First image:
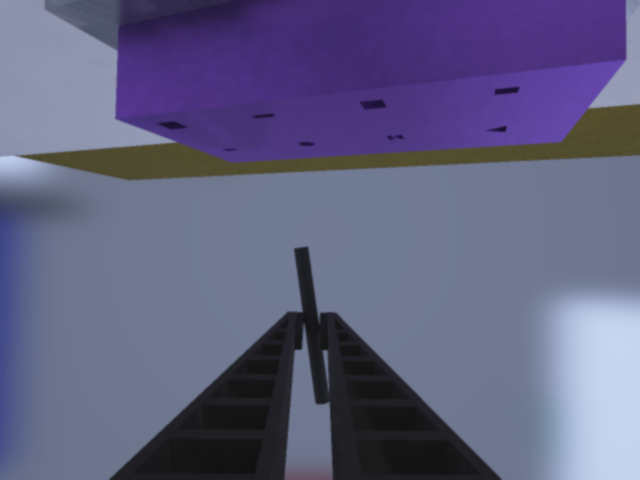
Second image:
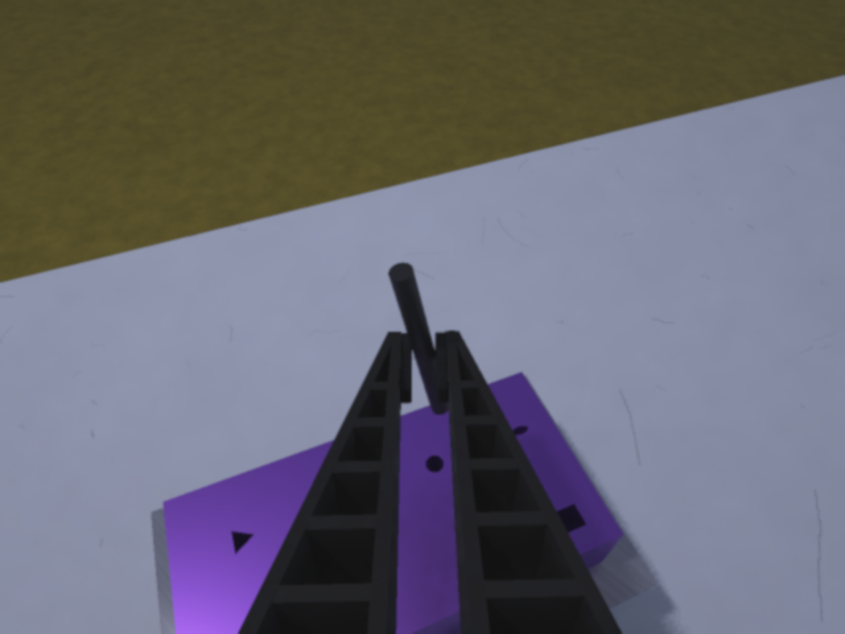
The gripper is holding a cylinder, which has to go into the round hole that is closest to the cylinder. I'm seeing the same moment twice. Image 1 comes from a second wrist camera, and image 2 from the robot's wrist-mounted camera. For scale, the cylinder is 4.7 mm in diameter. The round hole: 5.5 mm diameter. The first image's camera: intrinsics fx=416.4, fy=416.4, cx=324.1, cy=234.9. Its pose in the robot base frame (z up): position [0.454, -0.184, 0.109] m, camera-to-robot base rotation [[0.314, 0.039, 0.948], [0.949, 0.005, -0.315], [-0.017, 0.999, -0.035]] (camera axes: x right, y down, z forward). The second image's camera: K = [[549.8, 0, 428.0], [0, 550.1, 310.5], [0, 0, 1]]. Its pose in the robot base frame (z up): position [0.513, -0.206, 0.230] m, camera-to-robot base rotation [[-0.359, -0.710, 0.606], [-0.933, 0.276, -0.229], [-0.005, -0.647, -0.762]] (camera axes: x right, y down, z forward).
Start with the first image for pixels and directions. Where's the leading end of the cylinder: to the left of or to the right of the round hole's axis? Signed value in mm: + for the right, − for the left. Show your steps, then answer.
Tip at (301, 247), round hole at (306, 144)
Gap along the axis ≈ 33.7 mm
Pushed straight in, it lands at (303, 143)
Its miss has a component of 3.8 px to the left
Scale that way ≈ 3.07 px/mm
Offset = 3.8 / 3.07 = 1.2 mm
Final answer: -1.2

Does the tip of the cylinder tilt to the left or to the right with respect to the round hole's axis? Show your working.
Tip at (301, 247)
30 mm back along its center line: (314, 340)
If it were straight, that would be at (299, 341)
The difference has a component of 14.8 px to the right
At about 3.13 px/mm, that's 14.8 / 3.13 = 4.7 mm
Its tail end leans asin(4.7 / 30) = 9° that way, so its tip points to the left
Final answer: left
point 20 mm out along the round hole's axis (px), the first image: (305, 205)
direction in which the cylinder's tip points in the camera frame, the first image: [-0.14, -0.99, 0.03]
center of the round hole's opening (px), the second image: (434, 463)
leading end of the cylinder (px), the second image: (440, 406)
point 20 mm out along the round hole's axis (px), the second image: (435, 431)
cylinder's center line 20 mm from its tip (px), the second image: (427, 362)
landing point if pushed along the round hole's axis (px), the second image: (438, 464)

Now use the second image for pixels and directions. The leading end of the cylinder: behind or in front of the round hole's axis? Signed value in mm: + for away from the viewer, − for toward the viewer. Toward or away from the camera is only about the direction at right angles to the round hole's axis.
-0.2
